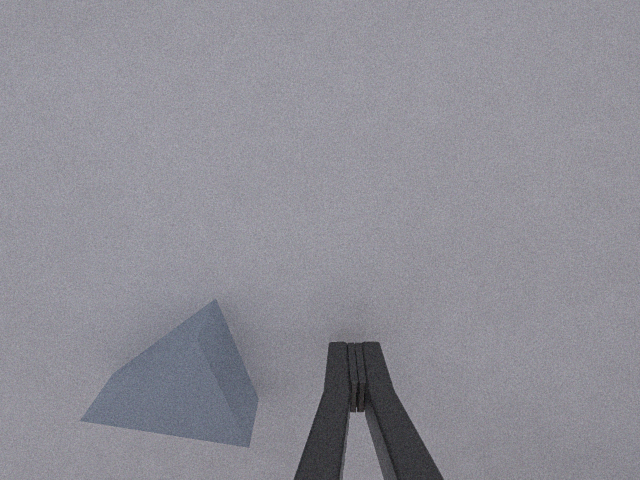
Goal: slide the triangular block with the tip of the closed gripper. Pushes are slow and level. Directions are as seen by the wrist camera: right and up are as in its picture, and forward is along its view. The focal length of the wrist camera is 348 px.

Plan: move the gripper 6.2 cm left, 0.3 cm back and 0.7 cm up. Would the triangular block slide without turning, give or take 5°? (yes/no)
no

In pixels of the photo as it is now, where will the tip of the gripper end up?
[188, 341]
